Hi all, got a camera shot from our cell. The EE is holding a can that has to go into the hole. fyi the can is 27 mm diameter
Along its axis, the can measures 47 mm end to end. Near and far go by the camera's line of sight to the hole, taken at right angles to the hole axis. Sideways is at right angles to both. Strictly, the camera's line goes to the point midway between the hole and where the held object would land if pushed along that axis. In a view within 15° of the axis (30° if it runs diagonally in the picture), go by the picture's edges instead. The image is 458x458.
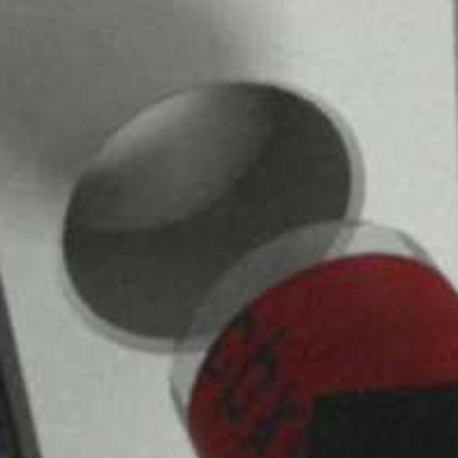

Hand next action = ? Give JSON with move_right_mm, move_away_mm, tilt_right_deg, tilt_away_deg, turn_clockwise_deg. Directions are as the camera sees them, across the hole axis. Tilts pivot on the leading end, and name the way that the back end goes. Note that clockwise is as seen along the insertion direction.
{"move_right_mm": -1.7, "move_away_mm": 0.8, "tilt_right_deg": 0, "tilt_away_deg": 0, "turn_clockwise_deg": 0}

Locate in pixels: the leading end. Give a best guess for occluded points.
(303, 331)

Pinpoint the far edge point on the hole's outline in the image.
(273, 316)

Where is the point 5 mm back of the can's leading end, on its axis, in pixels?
(324, 365)

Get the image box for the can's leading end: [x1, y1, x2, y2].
[184, 226, 415, 430]

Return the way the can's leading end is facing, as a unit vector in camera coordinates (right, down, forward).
[-0.41, -0.45, 0.79]

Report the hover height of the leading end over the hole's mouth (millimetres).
20.8

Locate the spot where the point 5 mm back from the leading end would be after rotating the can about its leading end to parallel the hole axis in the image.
(324, 365)

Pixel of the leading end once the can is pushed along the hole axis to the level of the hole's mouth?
(226, 207)

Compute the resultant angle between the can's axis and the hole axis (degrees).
0.0
